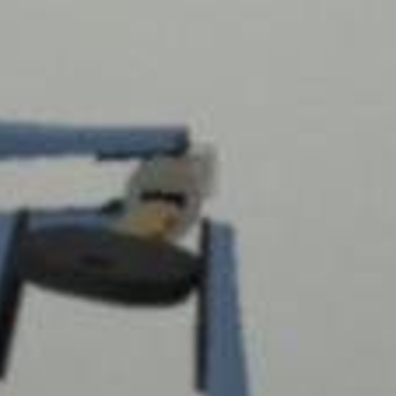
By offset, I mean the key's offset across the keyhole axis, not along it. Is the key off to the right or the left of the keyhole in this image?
The right
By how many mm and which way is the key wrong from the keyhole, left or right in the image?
2 mm right
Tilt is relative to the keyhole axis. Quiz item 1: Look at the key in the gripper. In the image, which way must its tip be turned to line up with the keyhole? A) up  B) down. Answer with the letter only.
A
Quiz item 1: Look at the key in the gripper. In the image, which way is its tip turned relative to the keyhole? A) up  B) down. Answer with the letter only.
B
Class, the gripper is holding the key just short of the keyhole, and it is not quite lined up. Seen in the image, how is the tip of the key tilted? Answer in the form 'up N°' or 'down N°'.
down 2°
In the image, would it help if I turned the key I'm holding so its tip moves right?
No
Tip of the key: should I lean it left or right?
Left.
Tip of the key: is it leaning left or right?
Right.
